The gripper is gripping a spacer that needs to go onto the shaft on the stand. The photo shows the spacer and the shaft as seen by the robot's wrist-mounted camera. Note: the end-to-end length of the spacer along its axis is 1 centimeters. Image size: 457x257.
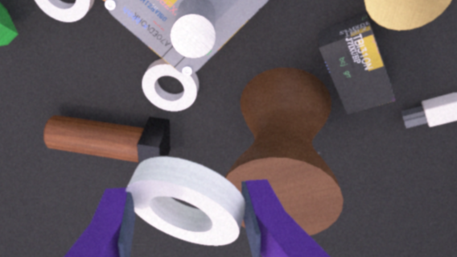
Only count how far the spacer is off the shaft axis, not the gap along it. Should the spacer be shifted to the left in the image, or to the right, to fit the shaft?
It should be shifted to the left.
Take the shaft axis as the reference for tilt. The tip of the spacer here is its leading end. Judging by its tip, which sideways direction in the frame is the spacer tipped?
Right
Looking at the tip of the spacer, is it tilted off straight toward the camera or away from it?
Toward
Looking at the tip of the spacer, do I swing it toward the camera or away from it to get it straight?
Away
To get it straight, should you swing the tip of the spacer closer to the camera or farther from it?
farther
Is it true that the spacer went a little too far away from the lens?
Yes
